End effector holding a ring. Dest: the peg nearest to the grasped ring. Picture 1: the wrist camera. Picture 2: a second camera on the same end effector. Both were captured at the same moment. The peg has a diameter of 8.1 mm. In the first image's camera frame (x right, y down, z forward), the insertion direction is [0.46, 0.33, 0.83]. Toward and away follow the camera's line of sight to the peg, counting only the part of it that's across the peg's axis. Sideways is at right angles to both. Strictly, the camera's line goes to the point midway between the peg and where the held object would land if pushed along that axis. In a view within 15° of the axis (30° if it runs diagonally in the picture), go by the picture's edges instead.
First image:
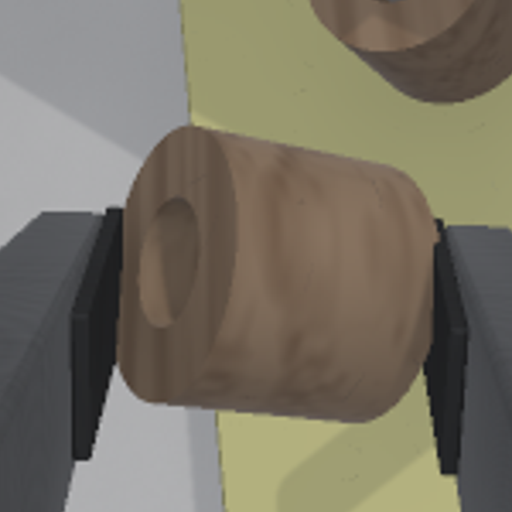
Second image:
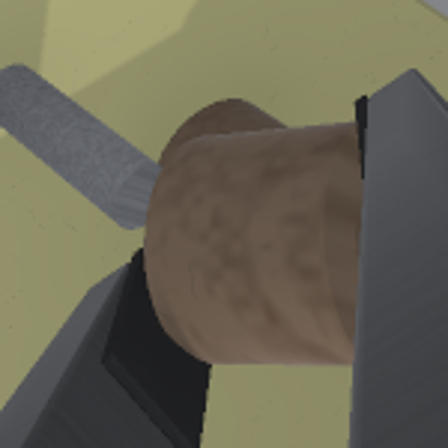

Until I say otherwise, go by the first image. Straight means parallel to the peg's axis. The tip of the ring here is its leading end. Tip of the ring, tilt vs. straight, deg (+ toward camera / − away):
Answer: 29°
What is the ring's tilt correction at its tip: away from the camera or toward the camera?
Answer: The tip needs 29° away from the camera.
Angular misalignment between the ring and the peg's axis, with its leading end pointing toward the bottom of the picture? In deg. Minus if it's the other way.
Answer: -16
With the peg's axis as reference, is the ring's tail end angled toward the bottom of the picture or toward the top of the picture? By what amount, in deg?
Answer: Down, 16 degrees
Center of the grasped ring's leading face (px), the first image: (364, 291)
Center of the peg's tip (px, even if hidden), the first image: (423, 293)
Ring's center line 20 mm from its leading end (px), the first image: (168, 261)
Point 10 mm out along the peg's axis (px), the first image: (385, 272)
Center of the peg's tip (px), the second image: (142, 197)
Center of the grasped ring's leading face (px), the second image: (209, 248)
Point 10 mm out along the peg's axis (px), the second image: (197, 240)
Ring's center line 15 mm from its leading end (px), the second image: (336, 242)
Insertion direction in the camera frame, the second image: [-0.65, -0.37, 0.66]
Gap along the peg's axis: 14 mm
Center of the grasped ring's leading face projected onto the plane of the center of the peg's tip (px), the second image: (131, 186)
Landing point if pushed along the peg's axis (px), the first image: (419, 319)
